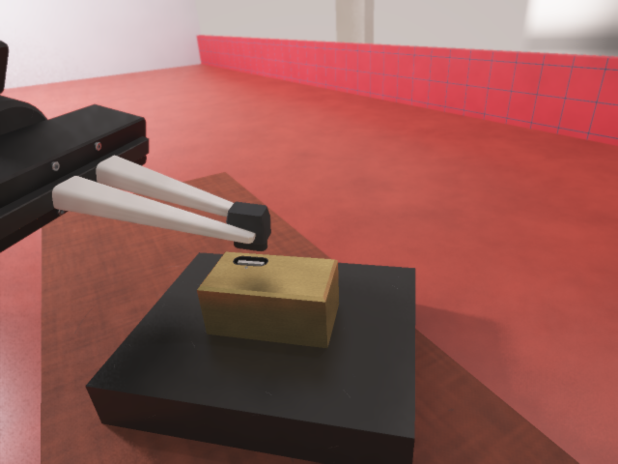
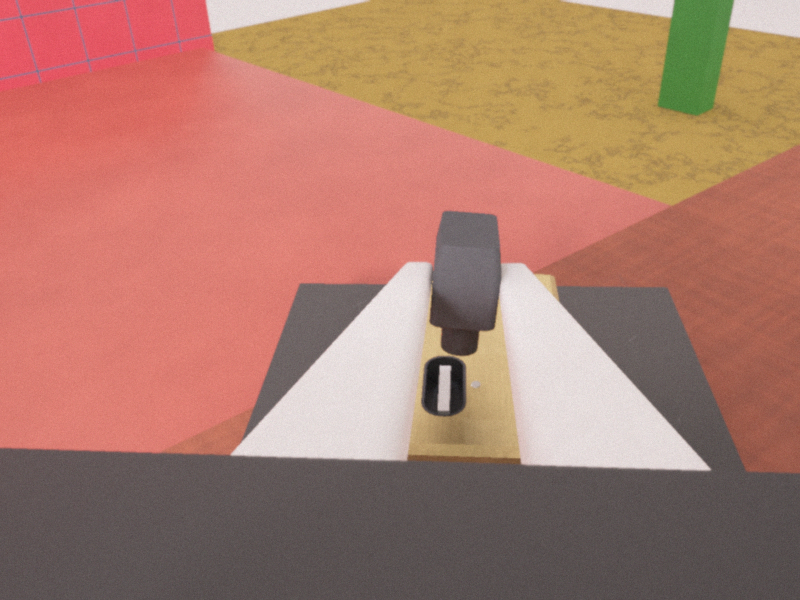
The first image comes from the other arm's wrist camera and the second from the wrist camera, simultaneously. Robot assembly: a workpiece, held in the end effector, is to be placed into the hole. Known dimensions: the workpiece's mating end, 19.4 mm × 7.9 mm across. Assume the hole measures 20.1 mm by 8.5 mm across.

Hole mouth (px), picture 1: [250, 261]
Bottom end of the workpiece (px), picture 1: [250, 246]
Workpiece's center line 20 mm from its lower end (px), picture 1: [248, 215]
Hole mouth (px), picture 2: [444, 384]
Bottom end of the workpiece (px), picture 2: [459, 333]
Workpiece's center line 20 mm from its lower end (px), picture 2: [467, 249]
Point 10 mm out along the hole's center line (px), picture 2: [444, 348]
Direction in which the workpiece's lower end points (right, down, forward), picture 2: [-0.05, 0.88, 0.47]
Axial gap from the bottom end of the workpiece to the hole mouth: 12 mm
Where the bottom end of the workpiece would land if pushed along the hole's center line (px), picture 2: [458, 376]
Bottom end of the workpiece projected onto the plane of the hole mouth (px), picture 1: [253, 264]
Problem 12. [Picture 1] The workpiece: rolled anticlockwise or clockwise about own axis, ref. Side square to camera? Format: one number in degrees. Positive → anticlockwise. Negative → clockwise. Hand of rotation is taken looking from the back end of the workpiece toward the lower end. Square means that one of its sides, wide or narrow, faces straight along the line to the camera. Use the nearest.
-22
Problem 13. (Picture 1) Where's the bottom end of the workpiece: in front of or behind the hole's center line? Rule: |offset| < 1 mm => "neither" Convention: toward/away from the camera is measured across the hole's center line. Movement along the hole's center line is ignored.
In front
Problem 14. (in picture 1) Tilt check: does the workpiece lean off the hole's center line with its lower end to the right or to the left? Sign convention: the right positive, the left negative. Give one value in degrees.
-3
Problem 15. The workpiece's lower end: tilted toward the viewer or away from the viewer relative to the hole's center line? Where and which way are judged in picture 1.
Away
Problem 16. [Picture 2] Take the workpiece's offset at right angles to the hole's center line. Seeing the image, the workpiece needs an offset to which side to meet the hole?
The left
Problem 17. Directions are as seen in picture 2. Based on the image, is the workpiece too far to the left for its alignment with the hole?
No
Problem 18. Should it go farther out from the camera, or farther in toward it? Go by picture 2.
Farther in toward the camera, 3 mm.
